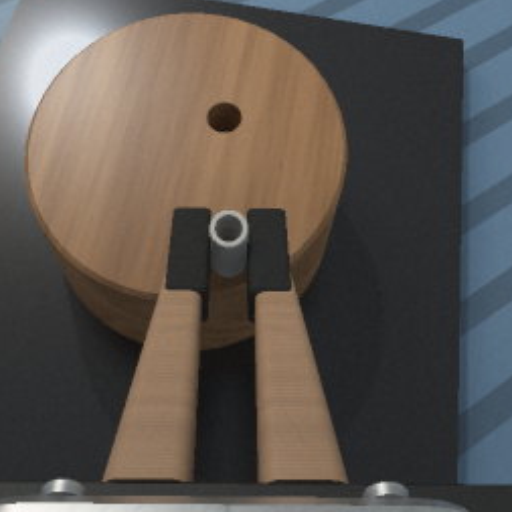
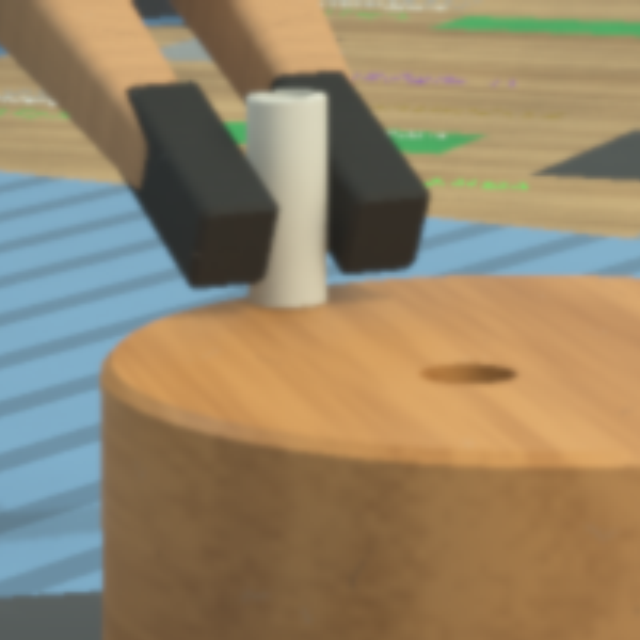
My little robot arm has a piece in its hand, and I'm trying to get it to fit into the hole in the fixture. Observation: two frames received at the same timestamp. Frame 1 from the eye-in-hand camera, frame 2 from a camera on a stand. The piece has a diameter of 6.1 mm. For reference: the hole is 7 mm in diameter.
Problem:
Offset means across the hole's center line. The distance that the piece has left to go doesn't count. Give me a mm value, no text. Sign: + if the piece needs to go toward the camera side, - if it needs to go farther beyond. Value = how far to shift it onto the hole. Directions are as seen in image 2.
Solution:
25.5
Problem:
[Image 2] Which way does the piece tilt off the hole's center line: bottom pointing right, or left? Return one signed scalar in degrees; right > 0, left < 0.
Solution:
1
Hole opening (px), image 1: [224, 117]
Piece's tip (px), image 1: [229, 259]
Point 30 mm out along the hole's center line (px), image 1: [223, 26]
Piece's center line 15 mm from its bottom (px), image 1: [228, 230]
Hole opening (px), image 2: [468, 373]
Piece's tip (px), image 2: [287, 300]
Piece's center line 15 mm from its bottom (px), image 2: [285, 106]
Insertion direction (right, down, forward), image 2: [0.03, 0.95, 0.32]
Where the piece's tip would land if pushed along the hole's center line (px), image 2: [287, 304]
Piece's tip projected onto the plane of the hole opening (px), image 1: [229, 260]
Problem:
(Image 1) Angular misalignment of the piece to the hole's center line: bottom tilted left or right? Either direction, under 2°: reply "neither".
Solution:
neither
